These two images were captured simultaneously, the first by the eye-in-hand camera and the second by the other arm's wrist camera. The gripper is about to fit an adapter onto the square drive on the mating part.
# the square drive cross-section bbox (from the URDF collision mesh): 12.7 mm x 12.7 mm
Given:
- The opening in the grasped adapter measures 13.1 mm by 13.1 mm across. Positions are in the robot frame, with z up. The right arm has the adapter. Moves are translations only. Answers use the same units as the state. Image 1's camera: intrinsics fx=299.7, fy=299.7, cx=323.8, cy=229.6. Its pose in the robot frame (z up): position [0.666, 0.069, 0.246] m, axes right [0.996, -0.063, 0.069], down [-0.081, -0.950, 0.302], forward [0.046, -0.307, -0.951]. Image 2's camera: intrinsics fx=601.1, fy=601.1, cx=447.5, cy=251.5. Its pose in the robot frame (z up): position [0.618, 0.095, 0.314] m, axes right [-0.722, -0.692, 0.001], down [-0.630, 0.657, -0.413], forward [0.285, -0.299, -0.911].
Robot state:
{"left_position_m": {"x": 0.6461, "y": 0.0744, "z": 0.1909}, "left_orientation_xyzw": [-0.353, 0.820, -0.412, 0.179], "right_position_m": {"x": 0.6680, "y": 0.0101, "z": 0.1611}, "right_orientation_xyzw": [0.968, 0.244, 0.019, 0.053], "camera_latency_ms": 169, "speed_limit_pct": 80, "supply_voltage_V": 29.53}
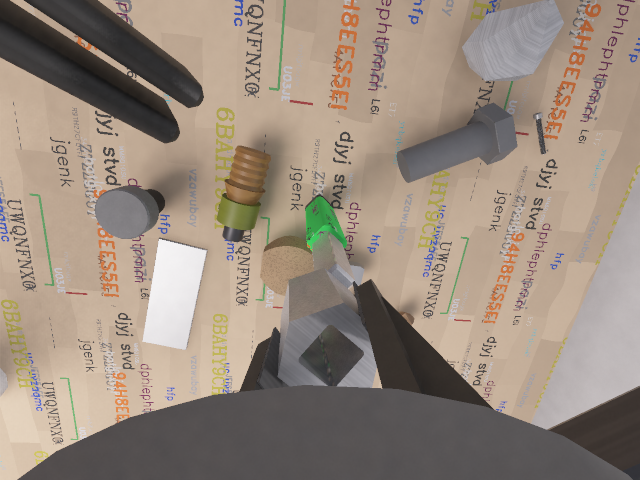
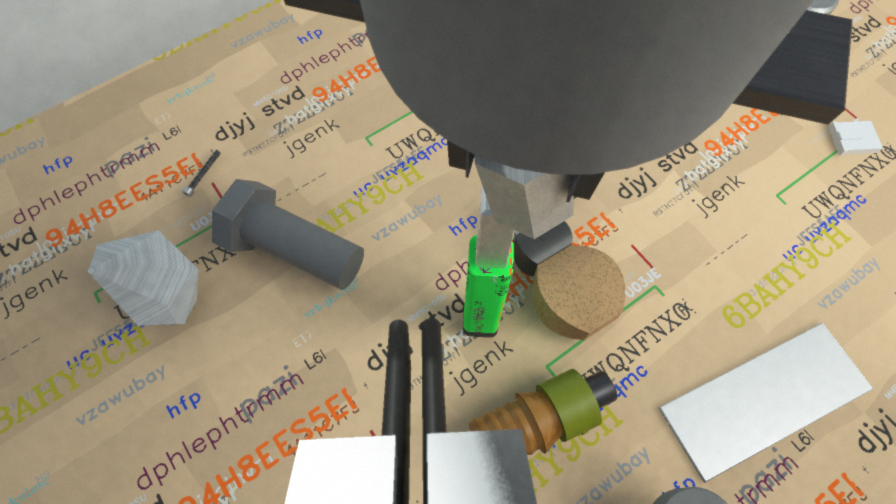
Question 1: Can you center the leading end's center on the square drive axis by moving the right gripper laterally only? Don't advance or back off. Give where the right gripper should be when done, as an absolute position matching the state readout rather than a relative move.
{"x": 0.6768, "y": 0.0159, "z": 0.1611}
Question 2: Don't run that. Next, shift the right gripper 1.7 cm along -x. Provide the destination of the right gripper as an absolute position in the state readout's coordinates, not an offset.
{"x": 0.6510, "y": 0.0101, "z": 0.1611}
